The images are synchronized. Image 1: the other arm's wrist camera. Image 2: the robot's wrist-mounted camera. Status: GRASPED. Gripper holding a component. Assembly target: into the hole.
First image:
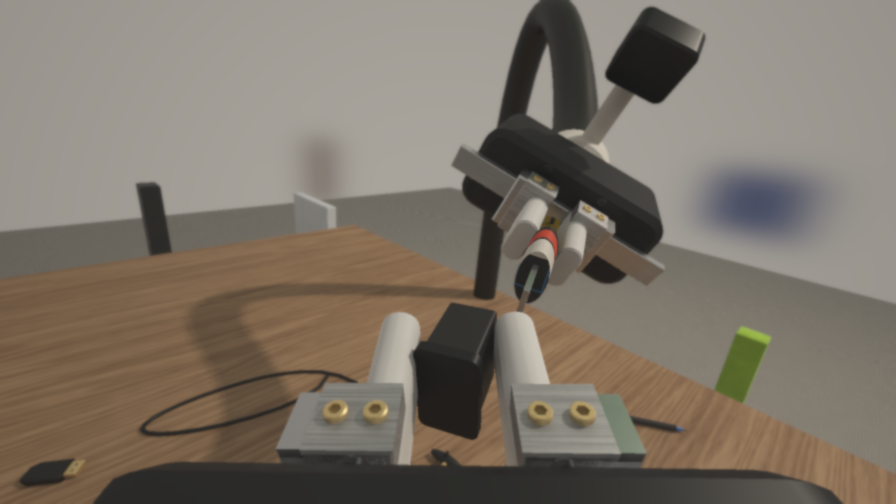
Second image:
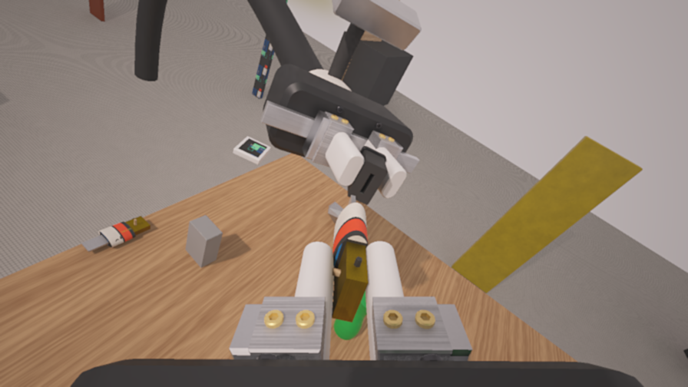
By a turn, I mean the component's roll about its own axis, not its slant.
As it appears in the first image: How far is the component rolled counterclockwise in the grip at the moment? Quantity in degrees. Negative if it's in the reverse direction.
16
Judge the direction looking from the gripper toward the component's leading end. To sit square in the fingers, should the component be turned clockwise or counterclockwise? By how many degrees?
counterclockwise, 16 degrees
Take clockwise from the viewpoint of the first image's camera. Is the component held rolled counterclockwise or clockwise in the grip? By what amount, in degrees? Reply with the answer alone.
counterclockwise, 16 degrees
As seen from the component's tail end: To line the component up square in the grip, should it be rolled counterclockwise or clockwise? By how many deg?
counterclockwise, 16 degrees
